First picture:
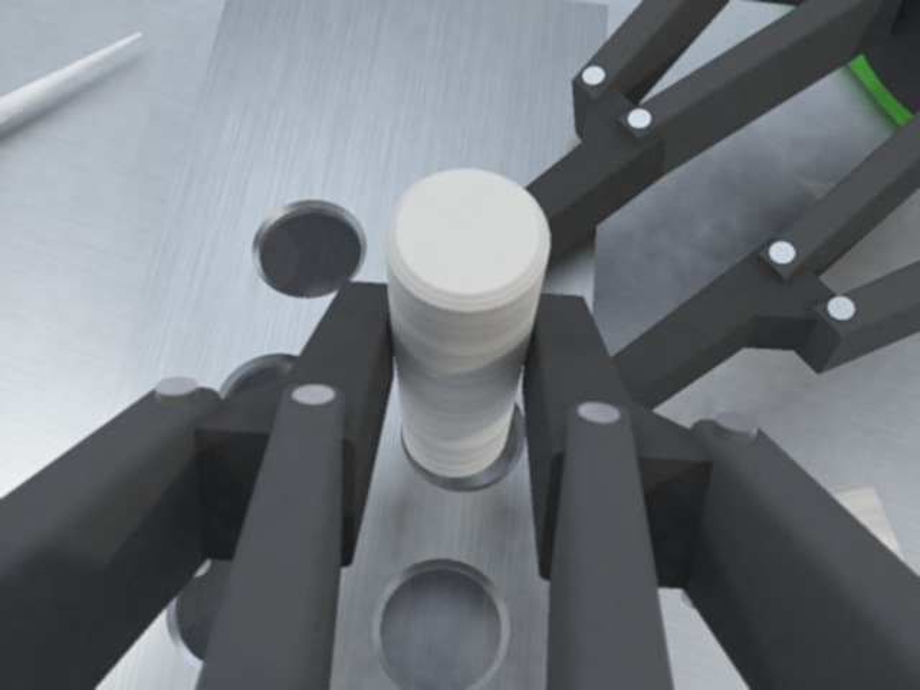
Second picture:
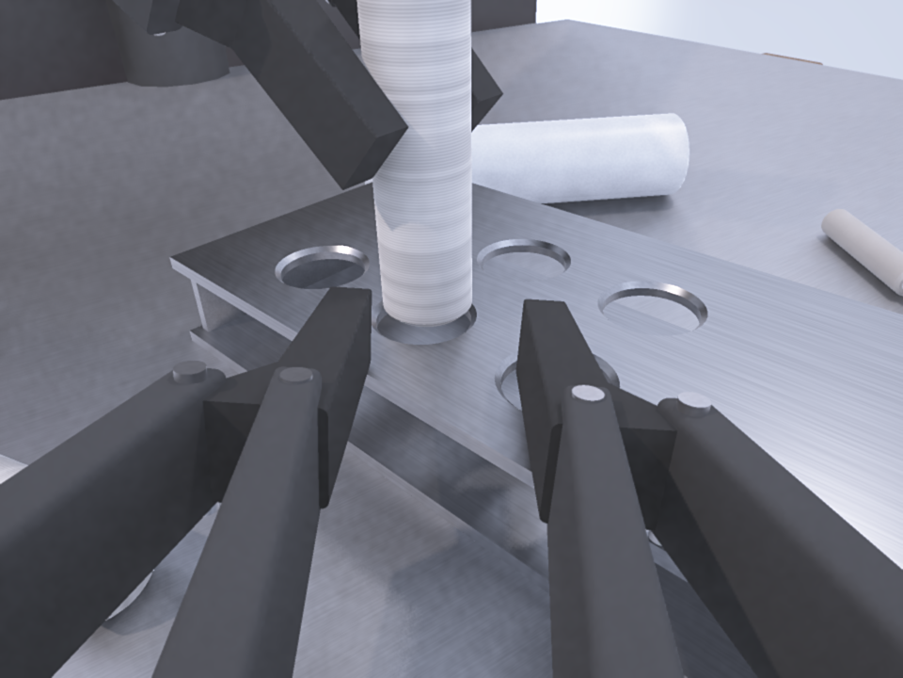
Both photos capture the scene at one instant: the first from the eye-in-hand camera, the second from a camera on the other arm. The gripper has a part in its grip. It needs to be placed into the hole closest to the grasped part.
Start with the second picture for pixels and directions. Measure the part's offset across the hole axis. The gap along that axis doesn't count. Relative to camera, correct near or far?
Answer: Near

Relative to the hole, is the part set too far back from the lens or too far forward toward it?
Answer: Too far back from the lens, 1.4 mm.

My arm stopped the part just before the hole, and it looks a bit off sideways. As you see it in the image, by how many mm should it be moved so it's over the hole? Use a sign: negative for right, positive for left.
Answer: +1.2 mm
